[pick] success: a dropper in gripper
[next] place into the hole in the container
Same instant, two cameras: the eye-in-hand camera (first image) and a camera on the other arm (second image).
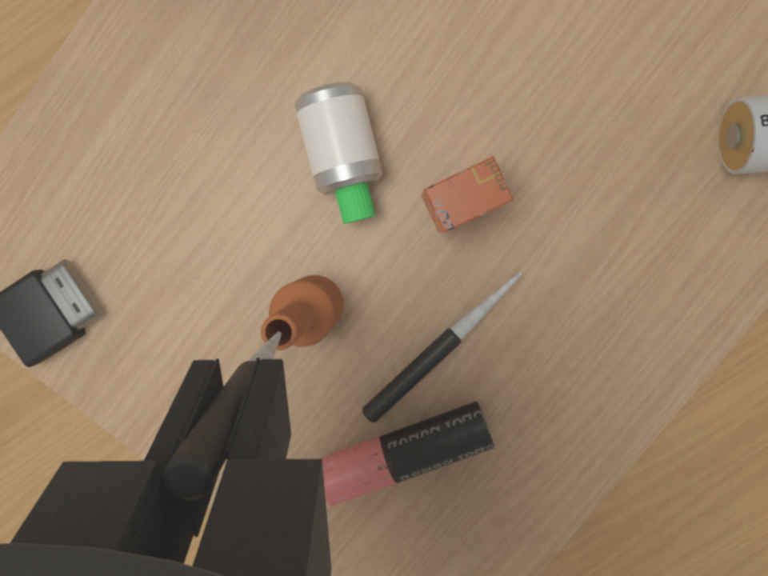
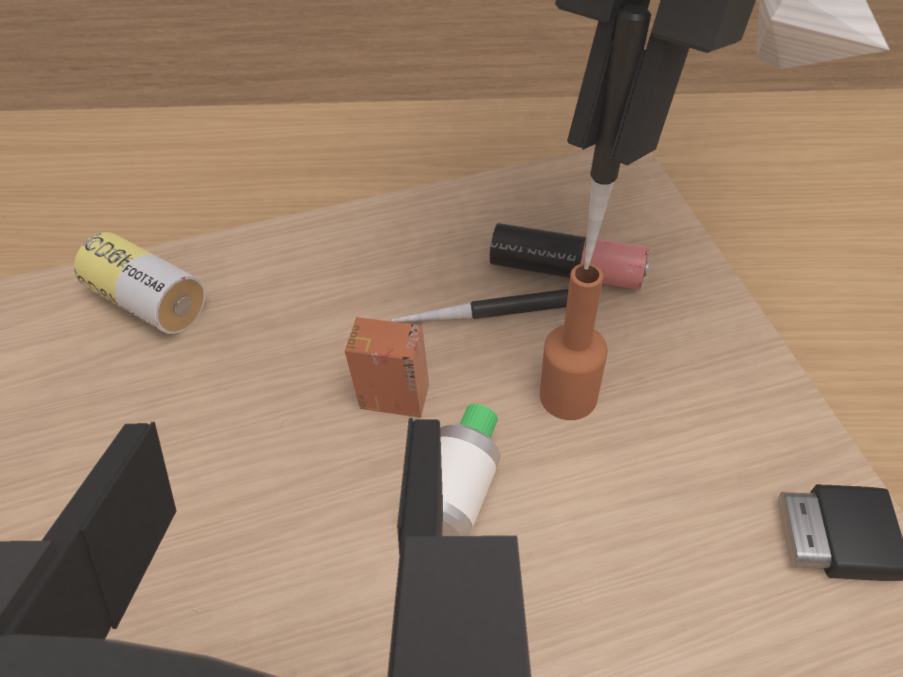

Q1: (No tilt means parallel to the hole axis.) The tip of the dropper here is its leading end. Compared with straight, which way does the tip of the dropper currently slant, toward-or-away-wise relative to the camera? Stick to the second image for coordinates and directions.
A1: Toward the camera

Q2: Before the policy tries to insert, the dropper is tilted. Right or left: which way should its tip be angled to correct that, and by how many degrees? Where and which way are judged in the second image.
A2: Right, 1.7 degrees

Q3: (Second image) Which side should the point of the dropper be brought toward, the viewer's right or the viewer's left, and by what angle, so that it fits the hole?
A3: The viewer's right, 1.7°

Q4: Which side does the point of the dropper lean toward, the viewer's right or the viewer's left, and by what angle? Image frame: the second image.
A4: The viewer's left, 1.7°
